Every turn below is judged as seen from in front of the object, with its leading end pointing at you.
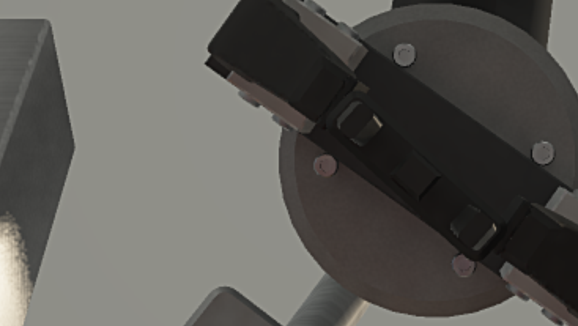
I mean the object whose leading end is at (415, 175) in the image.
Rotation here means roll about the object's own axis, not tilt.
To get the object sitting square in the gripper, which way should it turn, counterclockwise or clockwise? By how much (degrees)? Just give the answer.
Counterclockwise, 7°
